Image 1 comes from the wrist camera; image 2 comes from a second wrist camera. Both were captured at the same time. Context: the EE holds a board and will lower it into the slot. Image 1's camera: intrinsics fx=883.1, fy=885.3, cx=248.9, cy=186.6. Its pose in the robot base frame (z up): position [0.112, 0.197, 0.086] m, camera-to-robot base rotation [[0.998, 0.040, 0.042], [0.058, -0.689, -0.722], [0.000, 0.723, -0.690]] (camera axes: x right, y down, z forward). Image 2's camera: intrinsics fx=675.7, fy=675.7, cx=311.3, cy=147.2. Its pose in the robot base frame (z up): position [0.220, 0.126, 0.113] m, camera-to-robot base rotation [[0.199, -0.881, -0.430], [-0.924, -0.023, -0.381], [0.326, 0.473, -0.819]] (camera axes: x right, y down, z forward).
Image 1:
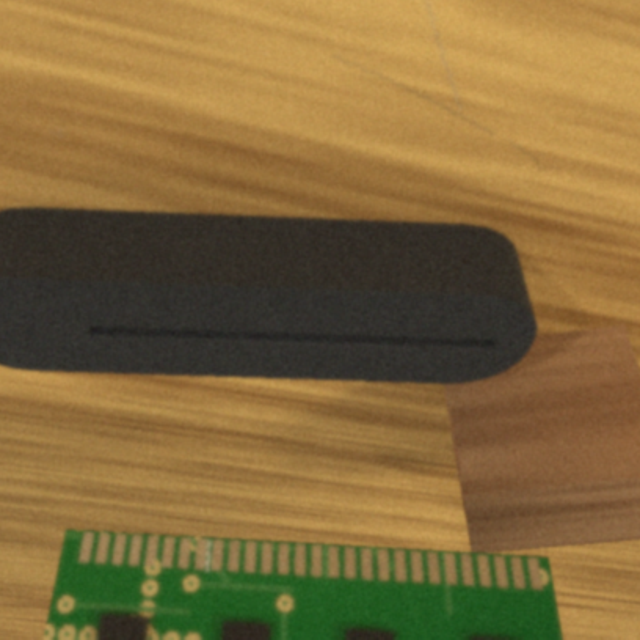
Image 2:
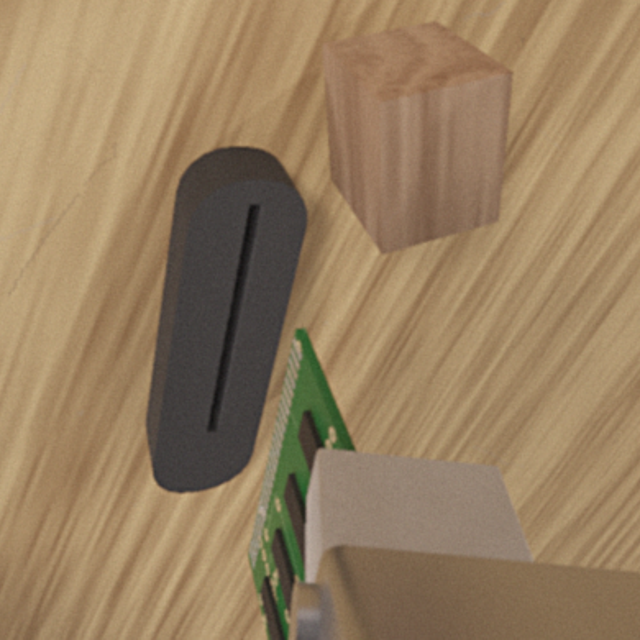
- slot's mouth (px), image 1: (294, 338)
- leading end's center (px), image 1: (304, 544)
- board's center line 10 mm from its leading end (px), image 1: (303, 631)
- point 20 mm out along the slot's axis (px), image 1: (300, 467)
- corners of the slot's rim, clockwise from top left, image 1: (91, 327), (495, 340), (491, 349), (92, 336)
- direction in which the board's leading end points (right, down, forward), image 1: [0.06, -0.72, 0.69]
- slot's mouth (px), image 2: (232, 329)
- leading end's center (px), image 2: (272, 454)
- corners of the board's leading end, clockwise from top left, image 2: (293, 332), (304, 331), (256, 549), (247, 551)
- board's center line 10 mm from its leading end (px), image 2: (289, 512)
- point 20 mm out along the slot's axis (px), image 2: (257, 407)
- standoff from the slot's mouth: 30.1 mm
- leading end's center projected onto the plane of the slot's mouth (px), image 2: (231, 329)
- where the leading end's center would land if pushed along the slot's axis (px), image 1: (295, 337)
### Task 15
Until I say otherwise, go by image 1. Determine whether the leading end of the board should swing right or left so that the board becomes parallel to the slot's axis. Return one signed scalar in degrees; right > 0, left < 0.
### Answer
-3
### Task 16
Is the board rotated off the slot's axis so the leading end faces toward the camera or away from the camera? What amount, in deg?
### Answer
1 deg away
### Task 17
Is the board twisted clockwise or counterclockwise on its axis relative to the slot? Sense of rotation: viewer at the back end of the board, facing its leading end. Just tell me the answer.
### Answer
counterclockwise
